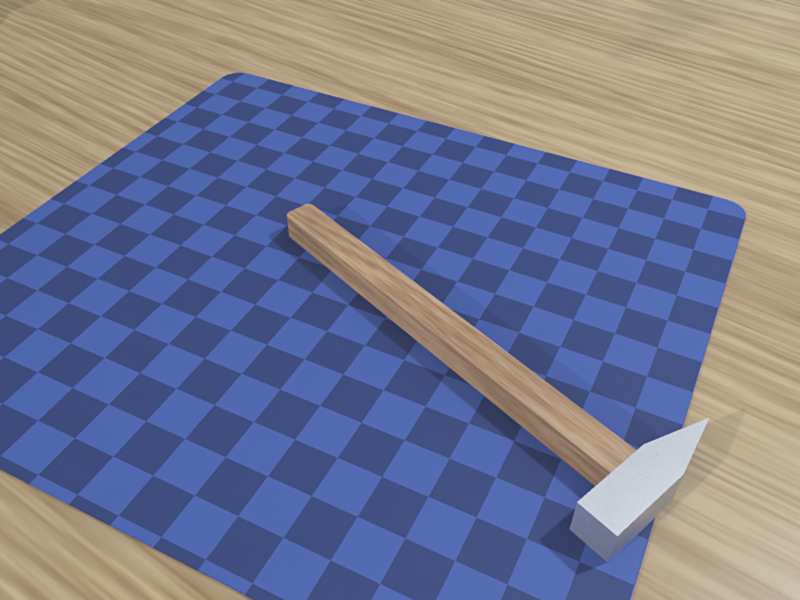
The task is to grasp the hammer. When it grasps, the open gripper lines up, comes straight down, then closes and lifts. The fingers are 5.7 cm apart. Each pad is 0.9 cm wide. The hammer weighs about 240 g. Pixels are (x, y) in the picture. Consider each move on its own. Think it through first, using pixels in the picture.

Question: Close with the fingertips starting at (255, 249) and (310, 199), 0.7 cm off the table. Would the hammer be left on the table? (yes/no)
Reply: Way in: clear.
The fingers overlap it by 0.8 cm from their tips.
They meet a corner or a slope.
That's too steep for friction to hold.
Answer: yes

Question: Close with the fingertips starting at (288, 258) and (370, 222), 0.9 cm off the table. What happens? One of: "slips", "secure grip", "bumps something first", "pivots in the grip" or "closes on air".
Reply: Way in: clear.
The fingers overlap it by 0.6 cm from their tips.
Width at the pads: 1.8 cm
Once gripped, the pads press on it head-on.
Weight: about 240 g
Center of mass: (599, 457), 20.1 cm horizontally from the middle of where it's gripped
That's more twist than the pads can resist.
Answer: pivots in the grip

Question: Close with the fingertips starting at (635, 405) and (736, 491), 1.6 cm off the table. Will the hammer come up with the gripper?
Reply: Way in: clear.
The fingers overlap it by 0.5 cm from their tips.
Width at the pads: 1.3 cm
Once gripped, the pads press on it about 15° from head-on.
Weight: about 240 g
Center of mass: (599, 457), 3.6 cm horizontally from the middle of where it's gripped
The pads can hold that.
Answer: Yes.

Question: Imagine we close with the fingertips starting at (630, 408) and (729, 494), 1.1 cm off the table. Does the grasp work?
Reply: Way in: clear.
The fingers overlap it by 1.0 cm from their tips.
Width at the pads: 1.2 cm
Once gripped, the pads press on it about 15° from head-on.
Weight: about 240 g
Center of mass: (599, 457), 3.7 cm horizontally from the middle of where it's gripped
The pads can hold that.
Answer: Yes

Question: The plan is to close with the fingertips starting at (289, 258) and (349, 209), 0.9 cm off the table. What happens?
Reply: Way in: clear.
The fingers overlap it by 0.7 cm from their tips.
Width at the pads: 2.0 cm
Once gripped, the pads press on it about 15° from head-on.
Weight: about 240 g
Center of mass: (599, 457), 21.1 cm horizontally from the middle of where it's gripped
That's more twist than the pads can resist.
Answer: It swings in the fingers, since they grip too far from its center of mass.
